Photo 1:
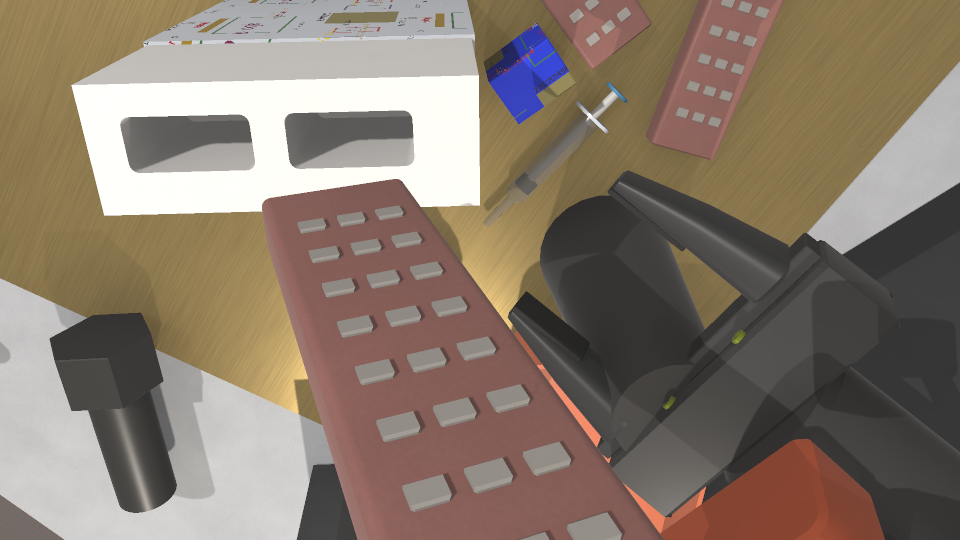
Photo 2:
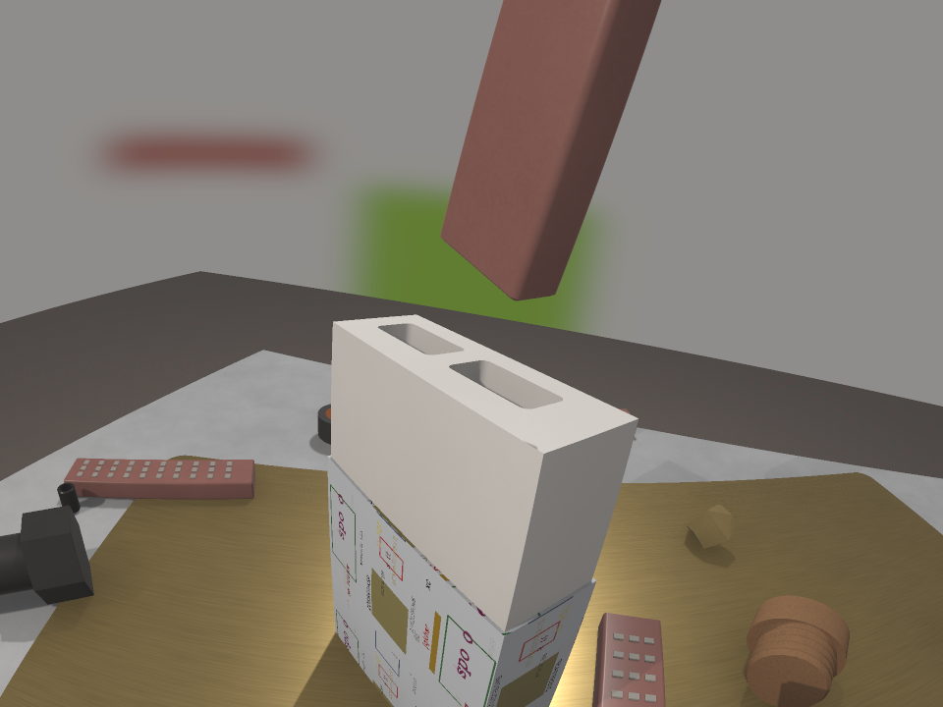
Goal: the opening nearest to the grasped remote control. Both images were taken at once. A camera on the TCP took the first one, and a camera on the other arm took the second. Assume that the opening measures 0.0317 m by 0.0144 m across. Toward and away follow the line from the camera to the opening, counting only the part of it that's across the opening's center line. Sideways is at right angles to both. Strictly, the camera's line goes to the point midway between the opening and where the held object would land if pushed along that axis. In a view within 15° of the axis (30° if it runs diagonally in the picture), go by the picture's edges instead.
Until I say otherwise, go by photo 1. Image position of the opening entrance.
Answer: (350, 140)
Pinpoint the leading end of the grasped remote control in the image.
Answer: (336, 215)
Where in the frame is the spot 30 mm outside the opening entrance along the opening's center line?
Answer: (335, 181)
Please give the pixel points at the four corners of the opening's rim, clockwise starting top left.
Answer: (283, 113), (412, 110), (414, 165), (290, 169)
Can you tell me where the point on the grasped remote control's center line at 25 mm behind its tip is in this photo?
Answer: (363, 269)
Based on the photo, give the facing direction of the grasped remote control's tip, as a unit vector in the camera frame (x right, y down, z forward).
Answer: [-0.35, -0.48, 0.80]
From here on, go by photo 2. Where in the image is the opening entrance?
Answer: (503, 382)
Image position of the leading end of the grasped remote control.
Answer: (494, 265)
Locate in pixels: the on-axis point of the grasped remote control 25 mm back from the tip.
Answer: (525, 165)
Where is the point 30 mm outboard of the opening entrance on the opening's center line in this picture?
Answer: (519, 267)
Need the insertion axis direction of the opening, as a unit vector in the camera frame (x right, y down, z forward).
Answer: [-0.11, 0.95, 0.31]
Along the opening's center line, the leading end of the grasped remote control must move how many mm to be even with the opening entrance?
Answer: 30 mm
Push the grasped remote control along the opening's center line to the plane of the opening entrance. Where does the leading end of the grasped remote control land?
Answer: (479, 385)
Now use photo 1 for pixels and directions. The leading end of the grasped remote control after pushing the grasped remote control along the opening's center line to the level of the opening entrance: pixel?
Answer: (351, 169)
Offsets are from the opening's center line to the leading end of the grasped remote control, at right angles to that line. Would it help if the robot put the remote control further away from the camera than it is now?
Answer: No
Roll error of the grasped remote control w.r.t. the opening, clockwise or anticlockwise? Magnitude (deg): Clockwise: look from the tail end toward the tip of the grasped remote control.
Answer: 0°
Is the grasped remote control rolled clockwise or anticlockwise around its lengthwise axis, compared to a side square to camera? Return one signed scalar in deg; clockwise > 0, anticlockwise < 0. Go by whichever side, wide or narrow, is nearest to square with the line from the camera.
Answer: 19
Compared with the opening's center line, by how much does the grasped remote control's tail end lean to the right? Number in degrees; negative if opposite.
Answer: 19
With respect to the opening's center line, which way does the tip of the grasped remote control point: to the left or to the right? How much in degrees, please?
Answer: 19° left
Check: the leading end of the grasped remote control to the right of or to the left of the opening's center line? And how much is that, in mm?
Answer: 3 mm right
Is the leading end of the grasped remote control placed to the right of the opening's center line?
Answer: Yes
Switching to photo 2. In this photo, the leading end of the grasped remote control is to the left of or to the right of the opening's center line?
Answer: Left
